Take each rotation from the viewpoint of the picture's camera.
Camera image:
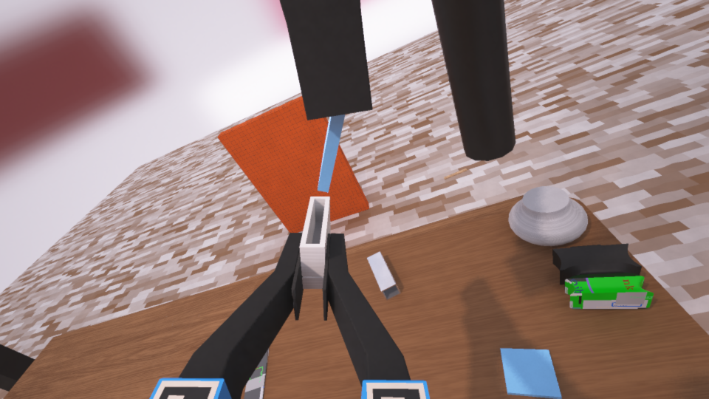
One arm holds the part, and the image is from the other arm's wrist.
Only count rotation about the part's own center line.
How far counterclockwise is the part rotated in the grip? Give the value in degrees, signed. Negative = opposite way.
+3
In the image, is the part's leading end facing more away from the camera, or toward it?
Away
